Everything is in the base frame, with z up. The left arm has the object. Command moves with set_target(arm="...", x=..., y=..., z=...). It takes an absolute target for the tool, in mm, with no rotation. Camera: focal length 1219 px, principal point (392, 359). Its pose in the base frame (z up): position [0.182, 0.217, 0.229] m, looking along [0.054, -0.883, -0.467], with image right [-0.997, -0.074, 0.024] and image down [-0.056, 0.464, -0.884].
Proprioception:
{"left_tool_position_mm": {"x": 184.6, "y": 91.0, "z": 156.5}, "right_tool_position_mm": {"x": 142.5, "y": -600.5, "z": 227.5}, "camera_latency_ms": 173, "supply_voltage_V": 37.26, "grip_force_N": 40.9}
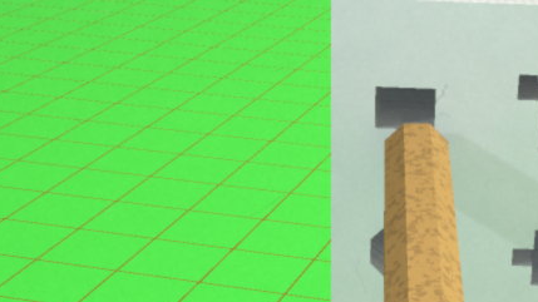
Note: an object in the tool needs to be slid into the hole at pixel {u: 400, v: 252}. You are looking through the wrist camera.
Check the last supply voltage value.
37.26 V
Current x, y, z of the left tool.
{"x": 184.6, "y": 91.0, "z": 156.5}
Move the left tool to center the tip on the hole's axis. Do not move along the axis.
set_target(arm="left", x=186.7, y=91.1, z=136.8)
